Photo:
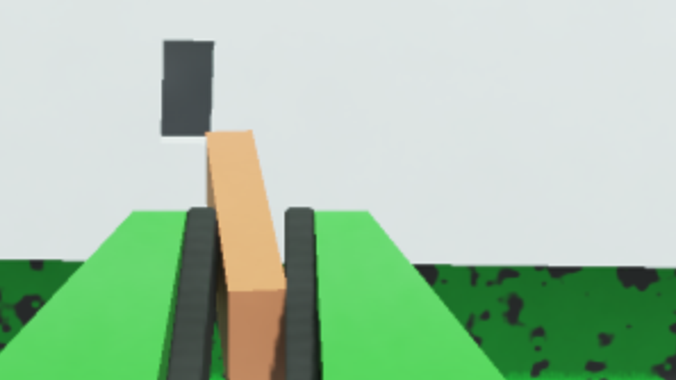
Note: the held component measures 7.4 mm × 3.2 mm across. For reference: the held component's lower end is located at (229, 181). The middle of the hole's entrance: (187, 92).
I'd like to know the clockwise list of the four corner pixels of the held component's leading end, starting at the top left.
(205, 131), (252, 130), (253, 230), (207, 232)

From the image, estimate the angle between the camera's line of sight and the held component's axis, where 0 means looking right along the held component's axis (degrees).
22.6°

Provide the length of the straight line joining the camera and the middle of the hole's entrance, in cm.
12.1 cm

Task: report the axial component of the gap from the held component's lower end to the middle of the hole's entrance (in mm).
10.4 mm

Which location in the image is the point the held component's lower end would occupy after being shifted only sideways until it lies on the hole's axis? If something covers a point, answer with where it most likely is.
(190, 137)

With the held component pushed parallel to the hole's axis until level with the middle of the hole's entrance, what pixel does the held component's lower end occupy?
(223, 132)

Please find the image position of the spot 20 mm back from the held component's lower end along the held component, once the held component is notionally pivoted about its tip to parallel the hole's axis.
(244, 305)

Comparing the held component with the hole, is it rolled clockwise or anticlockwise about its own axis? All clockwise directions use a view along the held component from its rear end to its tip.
Anticlockwise

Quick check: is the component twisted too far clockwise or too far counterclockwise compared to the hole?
counterclockwise

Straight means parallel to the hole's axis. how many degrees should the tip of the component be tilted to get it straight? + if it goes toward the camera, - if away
-2.2°

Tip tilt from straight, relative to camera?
2.2° toward the camera.

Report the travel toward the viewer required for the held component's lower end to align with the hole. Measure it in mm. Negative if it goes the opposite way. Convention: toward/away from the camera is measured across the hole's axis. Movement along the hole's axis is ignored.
3.4

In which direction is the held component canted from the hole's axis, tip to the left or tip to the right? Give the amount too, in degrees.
Left, 1.1°

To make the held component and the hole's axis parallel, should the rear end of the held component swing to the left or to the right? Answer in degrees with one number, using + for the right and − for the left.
-1.1

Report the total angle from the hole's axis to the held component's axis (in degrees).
2.4°
